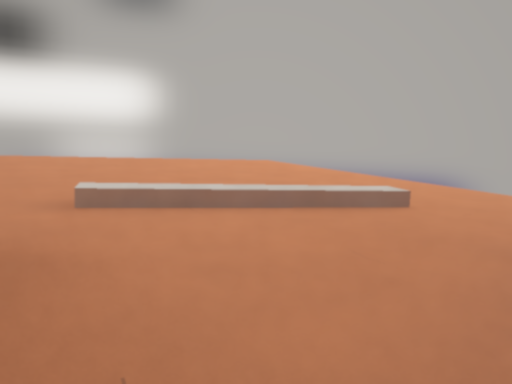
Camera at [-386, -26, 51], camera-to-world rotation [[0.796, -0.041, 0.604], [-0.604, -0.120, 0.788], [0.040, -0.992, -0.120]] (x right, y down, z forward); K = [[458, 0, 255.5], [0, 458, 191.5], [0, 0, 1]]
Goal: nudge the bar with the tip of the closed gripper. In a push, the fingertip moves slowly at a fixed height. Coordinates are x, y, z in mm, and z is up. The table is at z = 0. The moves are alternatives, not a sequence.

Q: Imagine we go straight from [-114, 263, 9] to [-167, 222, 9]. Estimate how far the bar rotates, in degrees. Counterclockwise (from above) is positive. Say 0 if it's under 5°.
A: -16

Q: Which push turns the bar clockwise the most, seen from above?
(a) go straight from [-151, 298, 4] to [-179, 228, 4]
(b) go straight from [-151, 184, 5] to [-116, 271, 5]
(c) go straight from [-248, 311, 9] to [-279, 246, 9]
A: (a)

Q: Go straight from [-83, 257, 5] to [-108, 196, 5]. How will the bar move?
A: It slides, and turns clockwise by about 15° (seen from above).

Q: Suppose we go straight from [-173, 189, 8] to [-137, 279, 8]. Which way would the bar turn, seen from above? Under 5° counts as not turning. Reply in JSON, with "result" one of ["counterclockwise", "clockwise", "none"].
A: {"result": "counterclockwise"}

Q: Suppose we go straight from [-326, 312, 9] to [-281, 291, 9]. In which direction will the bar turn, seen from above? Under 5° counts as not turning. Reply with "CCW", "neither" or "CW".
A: neither

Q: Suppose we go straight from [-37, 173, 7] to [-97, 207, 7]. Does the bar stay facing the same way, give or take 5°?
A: Yes.

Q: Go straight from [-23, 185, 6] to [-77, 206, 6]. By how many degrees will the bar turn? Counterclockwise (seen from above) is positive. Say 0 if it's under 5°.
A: 0
